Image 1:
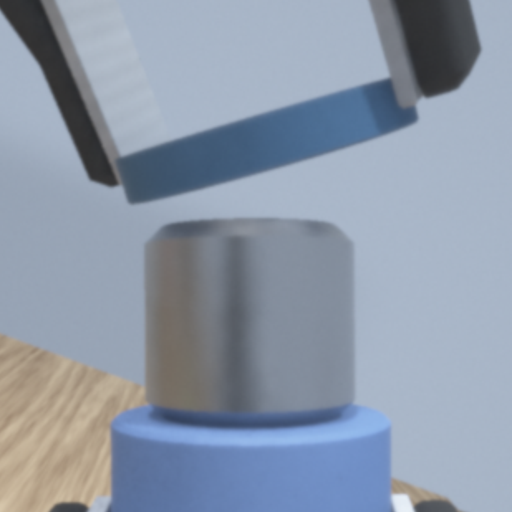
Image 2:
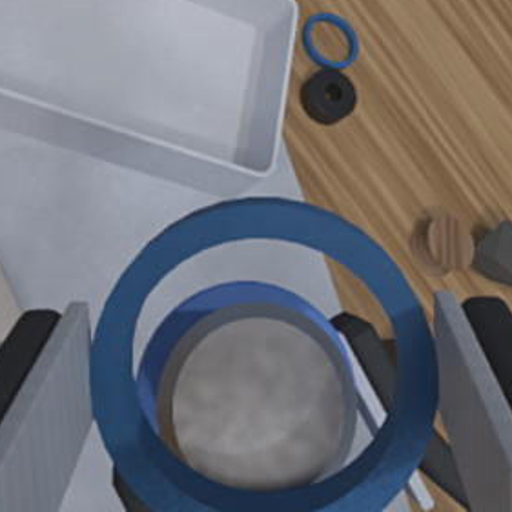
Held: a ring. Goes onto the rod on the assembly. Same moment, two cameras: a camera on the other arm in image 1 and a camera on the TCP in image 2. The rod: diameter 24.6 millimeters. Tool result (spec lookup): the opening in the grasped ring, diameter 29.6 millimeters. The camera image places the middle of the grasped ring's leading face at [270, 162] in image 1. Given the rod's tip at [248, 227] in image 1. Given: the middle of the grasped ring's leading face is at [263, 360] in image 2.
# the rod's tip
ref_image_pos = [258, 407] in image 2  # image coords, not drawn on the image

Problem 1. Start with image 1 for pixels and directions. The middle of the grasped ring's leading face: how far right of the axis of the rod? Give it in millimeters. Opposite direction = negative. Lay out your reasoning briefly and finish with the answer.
Leading end at [270, 162], rod at [248, 227]
Gap along the axis ≈ 8.6 mm
Pushed straight on, it lands at [271, 231]
Its miss has a component of 22.4 px right
Scale that way ≈ 8.27 px/mm
Offset = 22.4 / 8.27 = 2.7 mm
=> 2.7

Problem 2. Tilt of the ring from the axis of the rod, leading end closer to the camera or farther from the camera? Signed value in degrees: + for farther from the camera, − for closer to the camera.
13

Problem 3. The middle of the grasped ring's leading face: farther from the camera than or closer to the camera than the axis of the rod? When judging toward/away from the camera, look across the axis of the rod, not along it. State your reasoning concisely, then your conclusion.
Leading end at [270, 162], rod at [248, 227]
Gap along the axis ≈ 8.6 mm
Pushed straight on, it lands at [271, 231]
Its miss has a component of 3.8 px farther from the camera
Scale that way ≈ 0.79 px/mm
Offset = 3.8 / 0.79 = 4.8 mm
=> farther
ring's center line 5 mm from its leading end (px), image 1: [259, 123]
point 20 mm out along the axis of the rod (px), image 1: [247, 58]
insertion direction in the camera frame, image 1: [0.01, 1.00, 0.00]
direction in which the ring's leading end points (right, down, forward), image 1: [0.28, 0.94, 0.20]
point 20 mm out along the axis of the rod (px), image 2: [275, 423]
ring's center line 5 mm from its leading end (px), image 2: [262, 377]
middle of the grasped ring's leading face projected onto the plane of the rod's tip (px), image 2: [257, 358]

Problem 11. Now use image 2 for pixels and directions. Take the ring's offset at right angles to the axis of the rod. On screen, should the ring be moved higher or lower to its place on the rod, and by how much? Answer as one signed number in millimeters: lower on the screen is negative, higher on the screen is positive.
-5.5 mm

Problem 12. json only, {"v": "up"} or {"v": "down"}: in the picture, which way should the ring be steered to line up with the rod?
{"v": "down"}
